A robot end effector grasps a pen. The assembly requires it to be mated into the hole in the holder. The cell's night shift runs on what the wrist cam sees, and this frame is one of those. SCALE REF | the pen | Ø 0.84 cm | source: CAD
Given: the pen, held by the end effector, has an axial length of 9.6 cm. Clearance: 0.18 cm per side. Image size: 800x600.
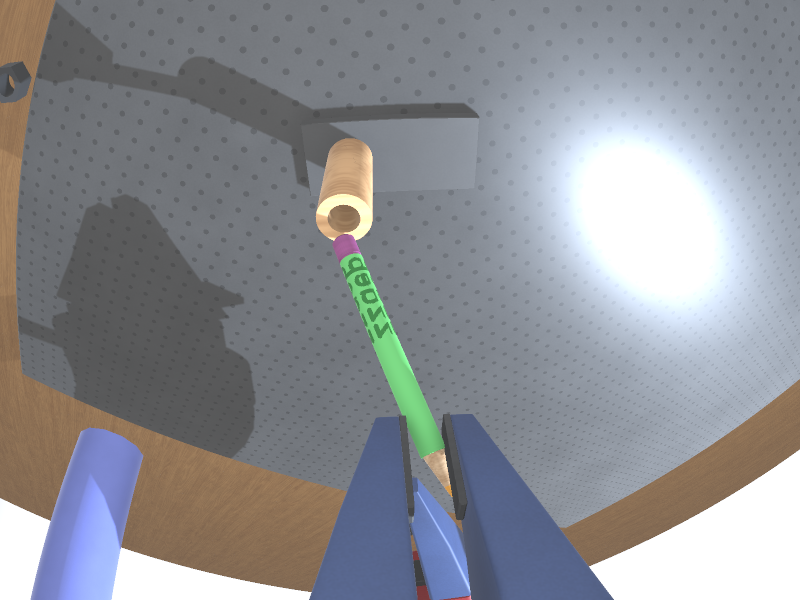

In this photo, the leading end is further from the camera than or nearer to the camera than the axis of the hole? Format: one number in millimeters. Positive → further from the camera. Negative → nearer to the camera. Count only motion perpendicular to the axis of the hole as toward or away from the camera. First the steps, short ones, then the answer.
Leading end at (342, 239), hole at (343, 218)
Gap along the axis ≈ 4.0 mm
Pushed straight in, it lands at (342, 233)
Its miss has a component of 14.6 px further from the camera
Scale that way ≈ 2.29 px/mm
Offset = 14.6 / 2.29 = 6.4 mm
So: 6.4
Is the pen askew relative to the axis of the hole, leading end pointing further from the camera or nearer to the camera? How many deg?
nearer, 20°
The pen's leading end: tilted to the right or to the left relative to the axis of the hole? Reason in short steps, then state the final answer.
Leading end at (342, 239)
50 mm back along its center line: (394, 362)
If it were straight, that would be at (334, 341)
The difference has a component of 65.2 px to the right
At about 3.34 px/mm, that's 65.2 / 3.34 = 19.5 mm
Its rear end leans asin(19.5 / 50) = 23° that way, so its leading end points to the left
So: left
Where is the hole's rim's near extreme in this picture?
(345, 204)
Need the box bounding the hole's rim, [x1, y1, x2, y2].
[327, 204, 360, 232]
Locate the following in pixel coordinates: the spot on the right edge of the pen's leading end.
(350, 237)
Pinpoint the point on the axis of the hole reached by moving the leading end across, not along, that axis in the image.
(343, 224)
